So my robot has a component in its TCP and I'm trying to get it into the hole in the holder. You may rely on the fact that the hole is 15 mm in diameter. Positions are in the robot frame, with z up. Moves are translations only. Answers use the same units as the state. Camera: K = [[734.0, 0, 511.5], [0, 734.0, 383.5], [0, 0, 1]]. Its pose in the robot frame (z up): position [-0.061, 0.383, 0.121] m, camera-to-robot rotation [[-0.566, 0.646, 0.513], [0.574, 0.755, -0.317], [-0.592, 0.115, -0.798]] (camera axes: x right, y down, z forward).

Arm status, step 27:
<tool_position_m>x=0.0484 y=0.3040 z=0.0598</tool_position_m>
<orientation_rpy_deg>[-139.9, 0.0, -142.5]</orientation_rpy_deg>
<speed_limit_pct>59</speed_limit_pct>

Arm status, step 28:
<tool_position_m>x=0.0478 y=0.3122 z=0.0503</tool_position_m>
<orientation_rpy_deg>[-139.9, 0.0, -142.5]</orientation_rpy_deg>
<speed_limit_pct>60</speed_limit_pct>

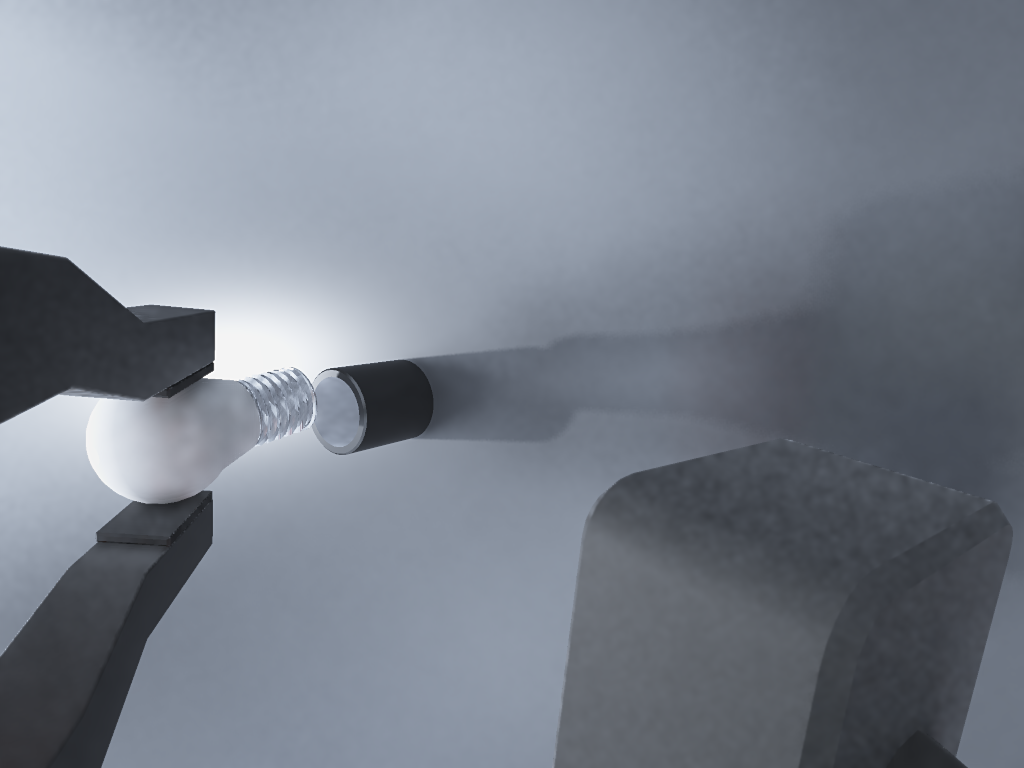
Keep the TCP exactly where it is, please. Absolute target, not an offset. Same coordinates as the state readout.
x=0.0478 y=0.3122 z=0.0503

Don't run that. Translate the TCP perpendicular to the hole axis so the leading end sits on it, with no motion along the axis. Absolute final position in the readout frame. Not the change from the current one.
x=0.0469 y=0.3178 z=0.0503

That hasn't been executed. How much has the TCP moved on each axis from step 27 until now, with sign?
x=-0.0006 y=0.0082 z=-0.0095
